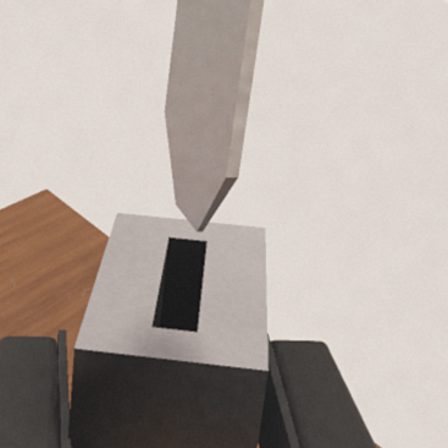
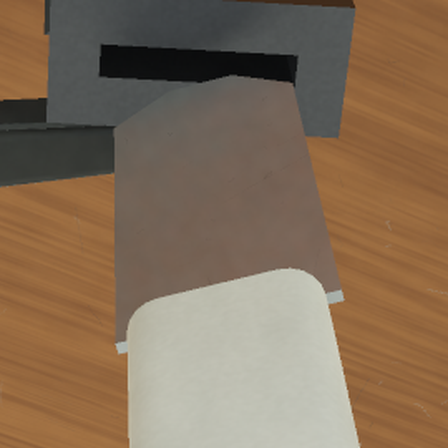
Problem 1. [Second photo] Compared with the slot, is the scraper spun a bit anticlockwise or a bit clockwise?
anticlockwise

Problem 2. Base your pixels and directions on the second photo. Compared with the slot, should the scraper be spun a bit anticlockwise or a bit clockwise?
clockwise

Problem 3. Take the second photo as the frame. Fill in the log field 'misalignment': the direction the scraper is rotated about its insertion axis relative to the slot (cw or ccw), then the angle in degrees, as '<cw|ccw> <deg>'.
ccw 18.5
